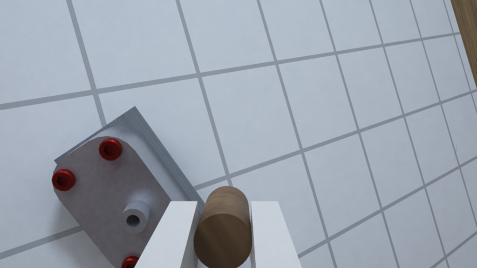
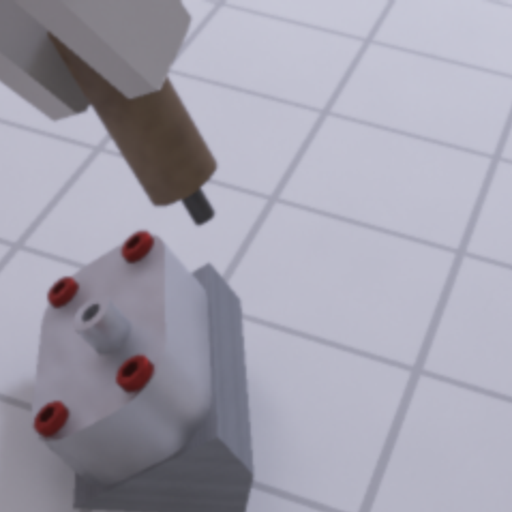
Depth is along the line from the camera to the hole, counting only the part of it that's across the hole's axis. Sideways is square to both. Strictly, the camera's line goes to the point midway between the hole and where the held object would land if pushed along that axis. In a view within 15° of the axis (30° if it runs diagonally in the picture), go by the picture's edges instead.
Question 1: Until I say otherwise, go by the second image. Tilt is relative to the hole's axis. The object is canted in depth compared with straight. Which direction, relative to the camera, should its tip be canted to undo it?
Away from the camera
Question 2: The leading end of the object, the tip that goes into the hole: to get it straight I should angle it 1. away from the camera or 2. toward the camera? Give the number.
1
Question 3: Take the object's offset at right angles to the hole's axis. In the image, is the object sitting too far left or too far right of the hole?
Right
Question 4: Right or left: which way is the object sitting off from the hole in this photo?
right
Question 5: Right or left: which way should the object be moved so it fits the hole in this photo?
left
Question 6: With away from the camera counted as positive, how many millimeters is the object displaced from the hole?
-18 mm
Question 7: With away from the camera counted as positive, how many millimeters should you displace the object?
18 mm
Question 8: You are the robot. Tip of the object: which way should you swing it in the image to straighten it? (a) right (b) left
a
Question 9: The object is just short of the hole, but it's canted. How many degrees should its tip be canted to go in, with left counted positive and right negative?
-8°
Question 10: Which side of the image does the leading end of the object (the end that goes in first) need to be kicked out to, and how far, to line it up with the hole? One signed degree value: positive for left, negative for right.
-8°
